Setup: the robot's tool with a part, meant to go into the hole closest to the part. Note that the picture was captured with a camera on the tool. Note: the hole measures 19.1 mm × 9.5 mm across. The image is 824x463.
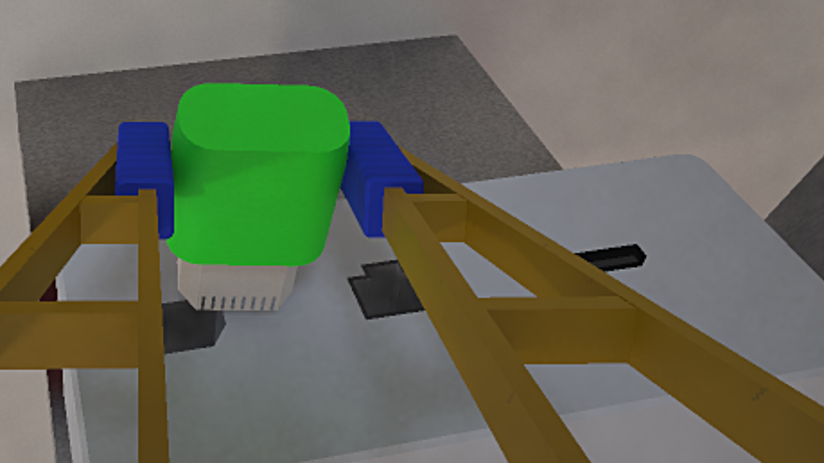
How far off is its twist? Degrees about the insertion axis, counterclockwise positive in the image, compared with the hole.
-10

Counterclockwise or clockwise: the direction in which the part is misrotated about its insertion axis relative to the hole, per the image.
clockwise

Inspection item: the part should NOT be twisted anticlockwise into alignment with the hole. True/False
False

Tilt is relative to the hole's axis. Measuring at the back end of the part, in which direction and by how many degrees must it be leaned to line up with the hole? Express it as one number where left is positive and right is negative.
+3°

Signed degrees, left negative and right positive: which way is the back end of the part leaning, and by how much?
+3°

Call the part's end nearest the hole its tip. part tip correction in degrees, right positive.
3

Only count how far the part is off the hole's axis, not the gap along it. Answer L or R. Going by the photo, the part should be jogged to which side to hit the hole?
L

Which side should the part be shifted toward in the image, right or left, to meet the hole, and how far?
Left, 11 mm

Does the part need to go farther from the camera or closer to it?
Closer to the camera, by 7 mm.

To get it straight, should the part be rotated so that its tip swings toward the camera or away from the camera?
Toward the camera

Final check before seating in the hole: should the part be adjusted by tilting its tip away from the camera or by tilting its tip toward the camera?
It should be adjusted by tilting its tip 7° toward the camera.

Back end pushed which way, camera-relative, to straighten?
Away from the camera.
